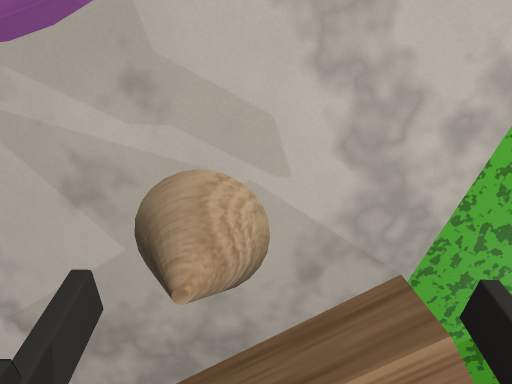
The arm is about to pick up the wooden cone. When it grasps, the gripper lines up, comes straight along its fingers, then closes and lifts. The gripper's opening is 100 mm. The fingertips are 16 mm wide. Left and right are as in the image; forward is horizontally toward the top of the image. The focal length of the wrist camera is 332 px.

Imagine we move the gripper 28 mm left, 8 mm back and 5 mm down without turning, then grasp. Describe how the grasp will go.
It slips out as the fingers close.

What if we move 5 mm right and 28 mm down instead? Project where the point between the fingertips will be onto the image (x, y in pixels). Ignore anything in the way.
[293, 247]

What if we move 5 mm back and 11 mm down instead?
[281, 285]

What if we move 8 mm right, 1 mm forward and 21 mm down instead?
[303, 254]
